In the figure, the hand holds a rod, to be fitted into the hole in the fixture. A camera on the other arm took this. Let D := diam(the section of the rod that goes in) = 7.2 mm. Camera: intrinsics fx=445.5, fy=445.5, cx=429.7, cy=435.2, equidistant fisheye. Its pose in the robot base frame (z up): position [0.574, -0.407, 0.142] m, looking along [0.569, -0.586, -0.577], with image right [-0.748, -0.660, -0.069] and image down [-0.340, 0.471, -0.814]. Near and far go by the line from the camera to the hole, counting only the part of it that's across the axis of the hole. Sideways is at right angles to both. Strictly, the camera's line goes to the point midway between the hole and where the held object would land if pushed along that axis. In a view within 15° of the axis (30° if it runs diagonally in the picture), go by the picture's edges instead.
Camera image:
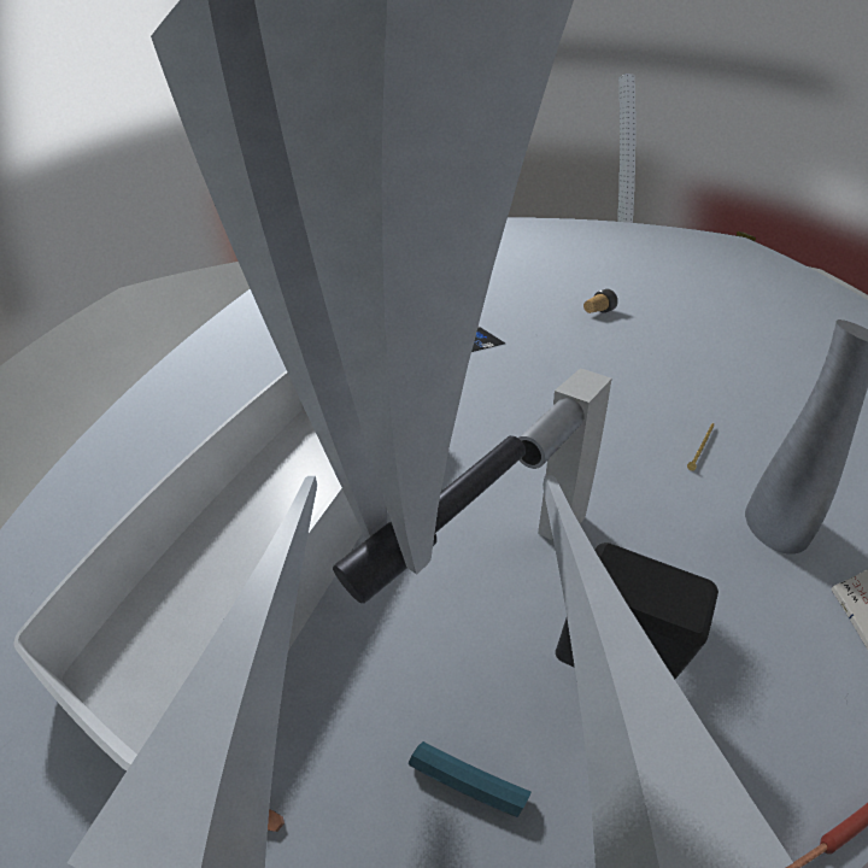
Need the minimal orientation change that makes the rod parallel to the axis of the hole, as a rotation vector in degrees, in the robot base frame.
[5, 0, 5]

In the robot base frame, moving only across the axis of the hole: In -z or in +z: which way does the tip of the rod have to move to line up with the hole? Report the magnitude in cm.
-z, 0.76 cm

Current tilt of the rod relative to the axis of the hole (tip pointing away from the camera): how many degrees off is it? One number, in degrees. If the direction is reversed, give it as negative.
-7

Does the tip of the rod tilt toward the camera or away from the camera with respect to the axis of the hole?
Toward

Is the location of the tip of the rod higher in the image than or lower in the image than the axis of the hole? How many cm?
Higher, 0.40 cm

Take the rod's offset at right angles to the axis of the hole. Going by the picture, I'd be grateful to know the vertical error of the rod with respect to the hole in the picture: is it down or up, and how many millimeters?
Up, 4.0 mm

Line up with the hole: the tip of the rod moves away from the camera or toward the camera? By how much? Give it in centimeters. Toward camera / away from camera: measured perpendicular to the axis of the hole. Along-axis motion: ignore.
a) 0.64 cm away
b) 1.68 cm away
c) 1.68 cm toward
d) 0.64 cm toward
a

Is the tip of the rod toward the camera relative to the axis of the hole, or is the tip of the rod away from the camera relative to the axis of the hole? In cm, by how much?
Toward, 0.64 cm

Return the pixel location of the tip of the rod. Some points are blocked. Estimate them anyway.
(515, 446)

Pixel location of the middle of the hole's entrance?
(528, 452)

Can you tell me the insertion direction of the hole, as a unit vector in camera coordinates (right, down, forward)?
[0.66, -0.47, 0.59]

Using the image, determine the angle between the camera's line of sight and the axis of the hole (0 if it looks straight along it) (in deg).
46°

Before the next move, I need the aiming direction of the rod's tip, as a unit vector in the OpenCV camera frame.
[0.71, -0.51, 0.49]

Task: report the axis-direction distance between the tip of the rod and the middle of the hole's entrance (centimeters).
0.84 cm

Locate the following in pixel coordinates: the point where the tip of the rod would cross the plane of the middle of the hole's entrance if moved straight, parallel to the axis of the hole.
(530, 432)

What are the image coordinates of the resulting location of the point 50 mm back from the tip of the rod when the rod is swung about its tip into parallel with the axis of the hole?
(390, 556)
